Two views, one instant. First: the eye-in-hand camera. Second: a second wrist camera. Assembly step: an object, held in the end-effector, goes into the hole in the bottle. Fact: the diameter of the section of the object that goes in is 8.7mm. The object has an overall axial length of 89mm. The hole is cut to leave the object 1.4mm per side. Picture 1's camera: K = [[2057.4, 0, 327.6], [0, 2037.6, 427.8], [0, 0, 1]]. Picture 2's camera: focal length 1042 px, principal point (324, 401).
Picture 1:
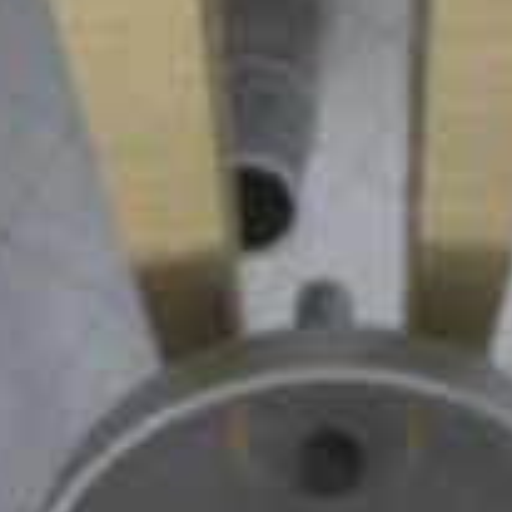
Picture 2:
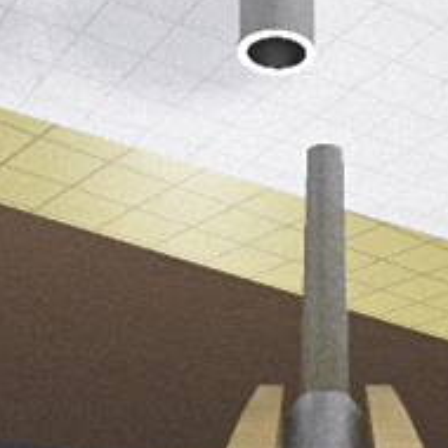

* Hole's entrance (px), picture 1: (249, 208)
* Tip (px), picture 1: (323, 305)
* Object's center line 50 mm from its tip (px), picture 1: (328, 473)
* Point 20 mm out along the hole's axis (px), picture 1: (245, 257)
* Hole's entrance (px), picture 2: (276, 53)
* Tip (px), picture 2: (324, 152)
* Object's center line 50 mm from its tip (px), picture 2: (324, 409)
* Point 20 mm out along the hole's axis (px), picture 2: (275, 152)
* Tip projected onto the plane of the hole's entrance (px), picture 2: (324, 75)
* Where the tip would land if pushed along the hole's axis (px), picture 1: (322, 263)
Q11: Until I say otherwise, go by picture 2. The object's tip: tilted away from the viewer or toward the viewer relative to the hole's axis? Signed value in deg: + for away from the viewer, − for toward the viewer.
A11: 0.0
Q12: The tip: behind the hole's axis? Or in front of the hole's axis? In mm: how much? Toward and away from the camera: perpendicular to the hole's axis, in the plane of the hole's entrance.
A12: Behind, 7 mm
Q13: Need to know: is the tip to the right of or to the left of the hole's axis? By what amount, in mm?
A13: Right, 9 mm
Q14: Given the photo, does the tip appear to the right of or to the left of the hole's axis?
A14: Right
